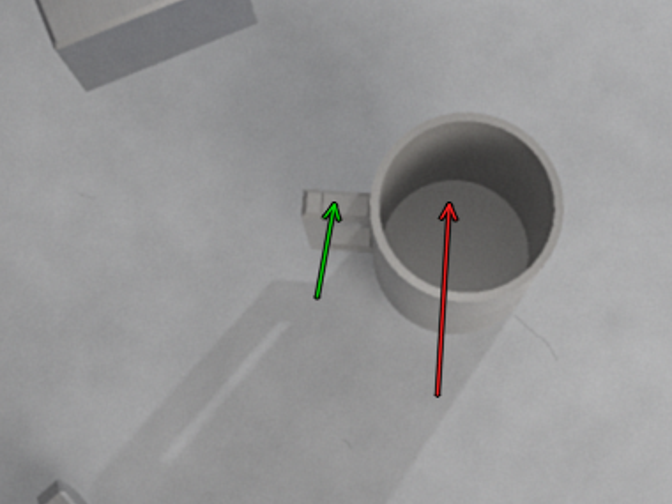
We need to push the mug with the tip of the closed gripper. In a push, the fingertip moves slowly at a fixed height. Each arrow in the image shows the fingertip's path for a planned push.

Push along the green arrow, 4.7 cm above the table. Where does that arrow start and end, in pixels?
From (317, 297) to (334, 204)

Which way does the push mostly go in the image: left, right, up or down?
up

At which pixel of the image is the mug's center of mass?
(444, 234)

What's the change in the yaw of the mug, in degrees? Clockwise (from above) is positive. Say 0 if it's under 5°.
33
